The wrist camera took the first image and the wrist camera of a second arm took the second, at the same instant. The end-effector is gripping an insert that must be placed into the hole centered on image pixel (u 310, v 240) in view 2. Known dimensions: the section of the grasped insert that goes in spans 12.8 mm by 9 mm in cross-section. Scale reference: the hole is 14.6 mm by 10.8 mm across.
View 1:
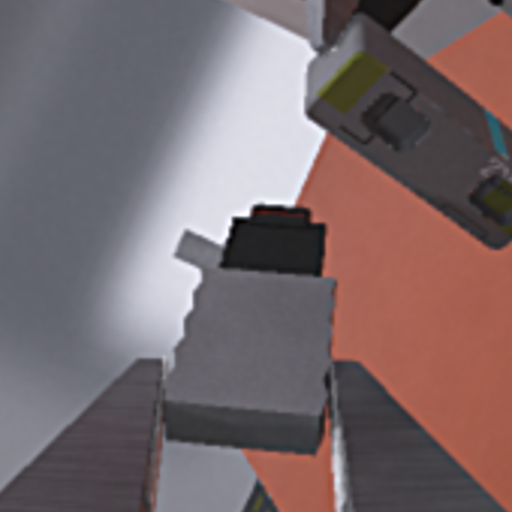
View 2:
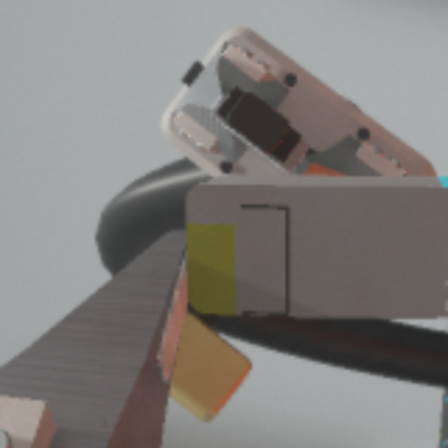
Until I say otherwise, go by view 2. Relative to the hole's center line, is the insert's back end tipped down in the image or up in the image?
Down

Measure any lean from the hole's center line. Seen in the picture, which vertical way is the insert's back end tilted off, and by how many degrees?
Down, 5.7°

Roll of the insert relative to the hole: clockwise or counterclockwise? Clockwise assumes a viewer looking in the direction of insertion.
Counterclockwise

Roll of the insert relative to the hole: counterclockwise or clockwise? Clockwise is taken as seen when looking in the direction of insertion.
Counterclockwise

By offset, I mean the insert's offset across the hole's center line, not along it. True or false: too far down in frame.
False

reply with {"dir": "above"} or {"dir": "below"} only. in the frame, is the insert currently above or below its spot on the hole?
{"dir": "above"}
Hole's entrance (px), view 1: [396, 123]
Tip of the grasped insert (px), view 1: [281, 223]
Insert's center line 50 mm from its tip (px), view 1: [252, 372]
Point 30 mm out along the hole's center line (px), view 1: [403, 200]
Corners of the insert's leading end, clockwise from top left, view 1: [252, 203], [311, 207], [309, 243], [251, 239]
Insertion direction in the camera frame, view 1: [0.09, -0.60, 0.80]
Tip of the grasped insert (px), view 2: [257, 121]
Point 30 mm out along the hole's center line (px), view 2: [323, 219]
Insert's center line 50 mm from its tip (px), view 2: [263, 136]
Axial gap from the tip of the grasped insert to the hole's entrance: 28.0 mm
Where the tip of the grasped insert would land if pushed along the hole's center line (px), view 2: [234, 124]
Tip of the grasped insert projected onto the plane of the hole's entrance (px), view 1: [287, 150]

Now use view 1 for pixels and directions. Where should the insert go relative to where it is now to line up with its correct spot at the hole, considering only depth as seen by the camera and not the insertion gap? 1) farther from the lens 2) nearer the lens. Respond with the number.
2

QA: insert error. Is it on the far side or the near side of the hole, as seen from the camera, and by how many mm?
Far side, 7.5 mm

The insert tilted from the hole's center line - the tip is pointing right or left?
Right
